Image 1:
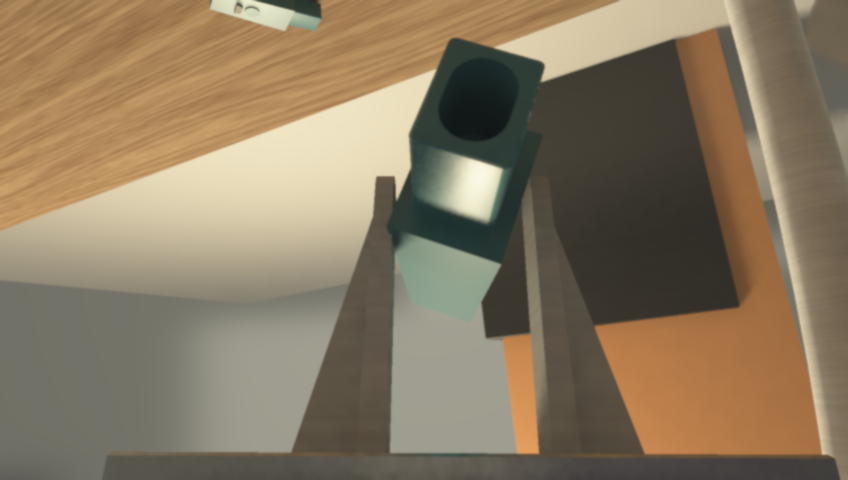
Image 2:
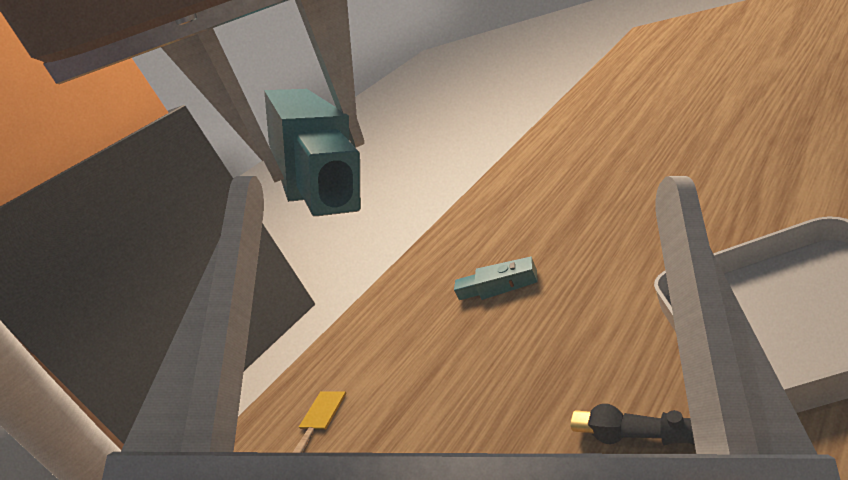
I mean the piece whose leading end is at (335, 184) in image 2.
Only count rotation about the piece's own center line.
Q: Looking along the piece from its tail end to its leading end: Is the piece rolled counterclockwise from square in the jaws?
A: Yes

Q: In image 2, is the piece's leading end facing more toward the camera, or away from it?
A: Toward

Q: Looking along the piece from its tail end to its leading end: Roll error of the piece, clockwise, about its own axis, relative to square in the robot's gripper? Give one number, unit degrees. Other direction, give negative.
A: -20

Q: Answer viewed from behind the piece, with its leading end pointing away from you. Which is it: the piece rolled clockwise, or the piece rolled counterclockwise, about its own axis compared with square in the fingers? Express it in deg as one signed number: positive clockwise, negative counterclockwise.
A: -20

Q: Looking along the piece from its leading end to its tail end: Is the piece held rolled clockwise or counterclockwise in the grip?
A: Clockwise
